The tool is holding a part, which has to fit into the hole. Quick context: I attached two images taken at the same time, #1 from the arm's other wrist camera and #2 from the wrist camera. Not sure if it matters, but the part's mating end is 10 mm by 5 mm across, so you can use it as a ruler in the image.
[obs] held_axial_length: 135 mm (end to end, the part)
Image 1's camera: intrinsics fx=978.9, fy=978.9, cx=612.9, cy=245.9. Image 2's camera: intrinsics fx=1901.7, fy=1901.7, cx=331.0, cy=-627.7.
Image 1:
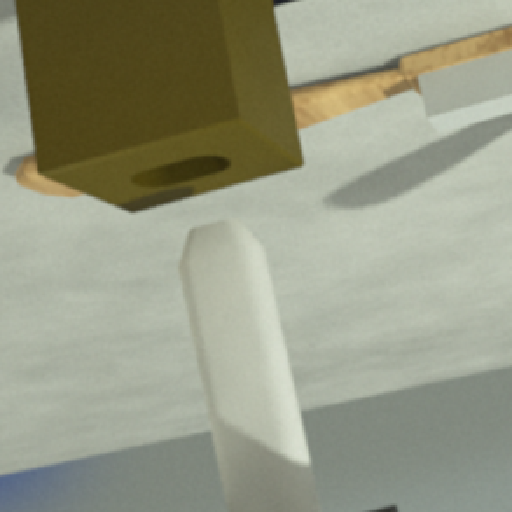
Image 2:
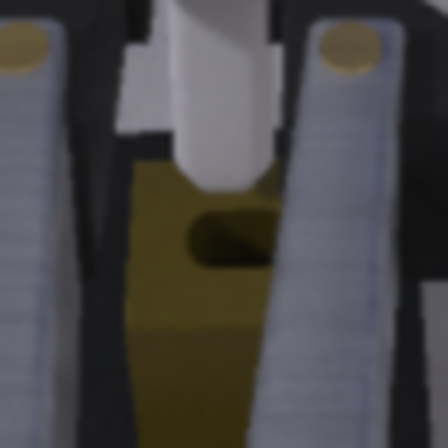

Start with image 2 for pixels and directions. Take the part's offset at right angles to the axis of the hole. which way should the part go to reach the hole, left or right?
right
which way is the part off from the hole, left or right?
left
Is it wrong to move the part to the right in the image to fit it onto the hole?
No
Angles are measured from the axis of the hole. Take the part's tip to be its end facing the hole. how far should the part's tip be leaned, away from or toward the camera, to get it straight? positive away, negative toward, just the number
+6°
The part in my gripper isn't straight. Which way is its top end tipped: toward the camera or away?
Away from the camera.
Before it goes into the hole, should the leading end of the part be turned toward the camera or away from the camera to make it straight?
away
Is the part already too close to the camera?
No
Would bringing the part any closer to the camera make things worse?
No
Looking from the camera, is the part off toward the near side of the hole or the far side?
Far side
